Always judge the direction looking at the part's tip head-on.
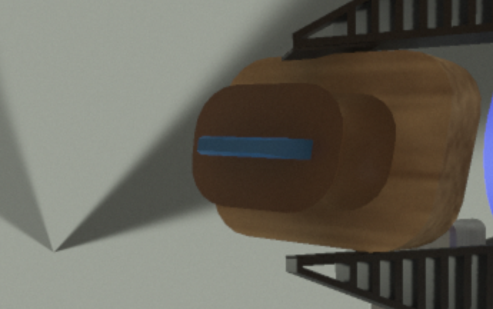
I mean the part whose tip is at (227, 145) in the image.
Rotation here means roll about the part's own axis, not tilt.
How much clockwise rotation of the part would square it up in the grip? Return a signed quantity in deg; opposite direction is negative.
-10
